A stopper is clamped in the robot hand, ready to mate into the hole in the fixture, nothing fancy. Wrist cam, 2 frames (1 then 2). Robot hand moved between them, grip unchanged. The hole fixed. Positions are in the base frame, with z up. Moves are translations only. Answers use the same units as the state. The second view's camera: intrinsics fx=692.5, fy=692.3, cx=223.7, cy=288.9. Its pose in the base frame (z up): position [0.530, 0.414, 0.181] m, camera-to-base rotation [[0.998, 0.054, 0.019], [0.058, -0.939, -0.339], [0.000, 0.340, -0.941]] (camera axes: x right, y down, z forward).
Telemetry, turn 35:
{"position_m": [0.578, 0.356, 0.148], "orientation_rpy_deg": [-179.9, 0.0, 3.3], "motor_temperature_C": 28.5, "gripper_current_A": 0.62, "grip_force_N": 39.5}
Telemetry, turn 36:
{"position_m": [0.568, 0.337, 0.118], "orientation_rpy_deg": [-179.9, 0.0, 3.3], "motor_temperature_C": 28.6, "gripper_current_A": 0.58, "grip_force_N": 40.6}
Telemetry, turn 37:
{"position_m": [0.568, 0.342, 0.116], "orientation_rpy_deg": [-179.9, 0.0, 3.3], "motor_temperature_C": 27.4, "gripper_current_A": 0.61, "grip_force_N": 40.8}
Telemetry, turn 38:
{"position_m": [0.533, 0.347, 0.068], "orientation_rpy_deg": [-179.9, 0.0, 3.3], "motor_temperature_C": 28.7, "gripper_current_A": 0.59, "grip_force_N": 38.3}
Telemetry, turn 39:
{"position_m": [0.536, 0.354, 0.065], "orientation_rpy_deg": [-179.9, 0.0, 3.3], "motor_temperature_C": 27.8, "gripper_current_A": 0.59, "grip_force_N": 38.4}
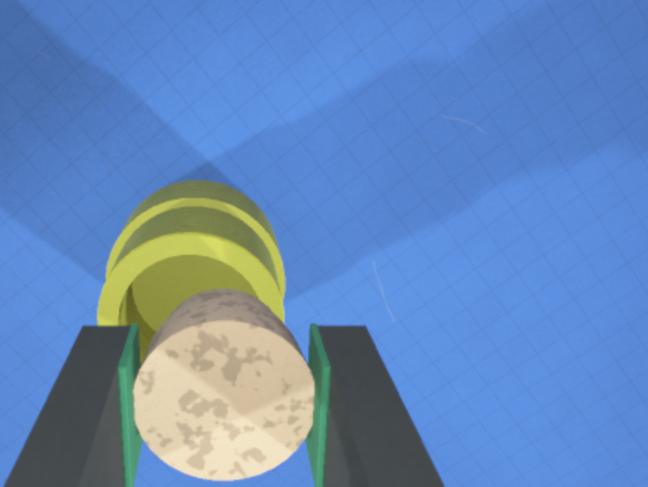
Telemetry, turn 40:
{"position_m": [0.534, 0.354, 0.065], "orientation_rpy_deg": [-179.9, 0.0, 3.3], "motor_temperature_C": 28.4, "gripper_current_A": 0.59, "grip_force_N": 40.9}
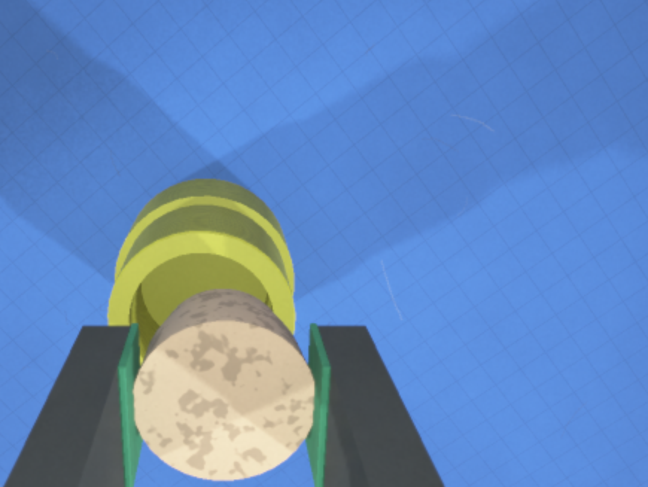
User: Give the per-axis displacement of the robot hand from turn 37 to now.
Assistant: [-0.034, 0.012, -0.051]
